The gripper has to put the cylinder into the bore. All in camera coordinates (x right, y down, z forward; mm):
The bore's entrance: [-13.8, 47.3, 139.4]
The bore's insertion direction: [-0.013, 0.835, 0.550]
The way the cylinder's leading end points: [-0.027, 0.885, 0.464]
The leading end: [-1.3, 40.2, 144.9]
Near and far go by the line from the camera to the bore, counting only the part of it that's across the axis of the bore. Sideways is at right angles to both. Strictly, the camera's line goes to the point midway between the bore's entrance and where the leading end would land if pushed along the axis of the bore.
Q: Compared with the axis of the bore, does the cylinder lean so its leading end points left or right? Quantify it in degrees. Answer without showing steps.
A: Left, 1 deg
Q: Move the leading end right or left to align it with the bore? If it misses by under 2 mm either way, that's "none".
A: Left
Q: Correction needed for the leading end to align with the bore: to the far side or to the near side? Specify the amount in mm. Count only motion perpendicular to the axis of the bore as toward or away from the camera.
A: Near side, 8 mm
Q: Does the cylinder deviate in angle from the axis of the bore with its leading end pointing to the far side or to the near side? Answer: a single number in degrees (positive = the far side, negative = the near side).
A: -6
